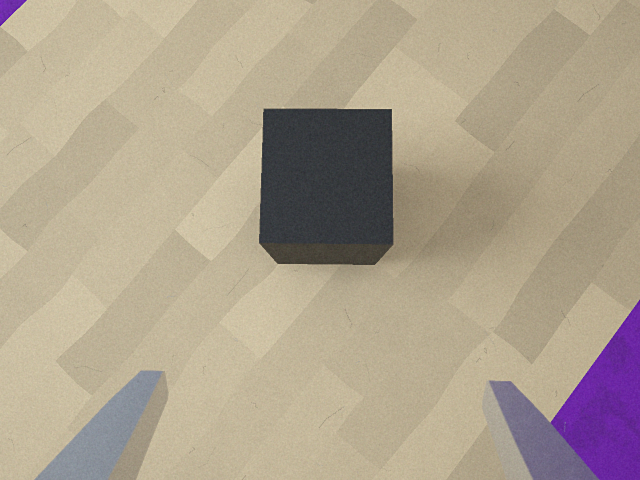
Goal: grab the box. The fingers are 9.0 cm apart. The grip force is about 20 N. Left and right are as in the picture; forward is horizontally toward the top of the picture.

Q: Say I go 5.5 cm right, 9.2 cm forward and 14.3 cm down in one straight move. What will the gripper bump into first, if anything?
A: The box
